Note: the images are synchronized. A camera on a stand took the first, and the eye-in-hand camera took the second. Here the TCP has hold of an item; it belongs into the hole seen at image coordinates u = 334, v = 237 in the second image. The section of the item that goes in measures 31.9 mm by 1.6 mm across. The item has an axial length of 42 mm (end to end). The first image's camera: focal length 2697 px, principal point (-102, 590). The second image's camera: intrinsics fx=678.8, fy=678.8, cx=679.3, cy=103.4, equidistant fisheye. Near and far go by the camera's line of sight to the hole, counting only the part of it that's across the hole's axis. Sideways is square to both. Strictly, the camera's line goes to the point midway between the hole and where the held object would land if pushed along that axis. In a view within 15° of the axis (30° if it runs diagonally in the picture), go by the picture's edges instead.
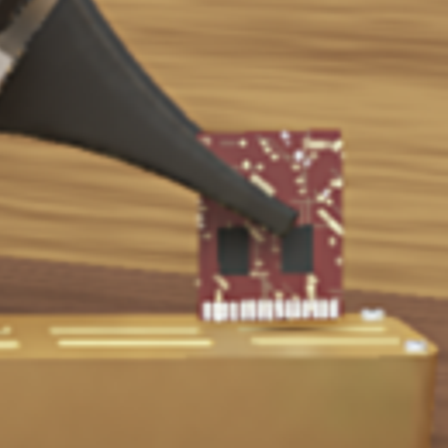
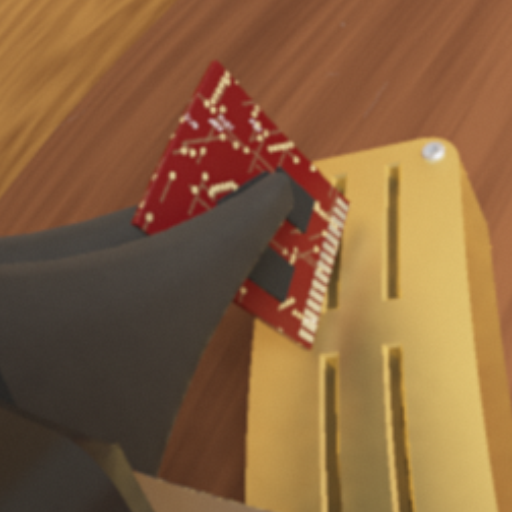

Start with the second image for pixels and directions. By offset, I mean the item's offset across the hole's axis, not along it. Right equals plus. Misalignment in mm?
-5.3 mm

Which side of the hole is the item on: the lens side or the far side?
the lens side

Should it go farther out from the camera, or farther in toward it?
Farther out from the camera, 8.7 mm.

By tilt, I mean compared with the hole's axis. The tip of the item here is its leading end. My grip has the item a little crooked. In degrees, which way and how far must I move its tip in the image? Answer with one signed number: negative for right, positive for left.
11°

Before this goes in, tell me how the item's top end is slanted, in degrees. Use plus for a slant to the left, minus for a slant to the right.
+11°

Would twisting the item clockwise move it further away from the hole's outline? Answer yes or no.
Yes

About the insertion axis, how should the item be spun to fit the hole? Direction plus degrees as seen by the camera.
CCW 14°
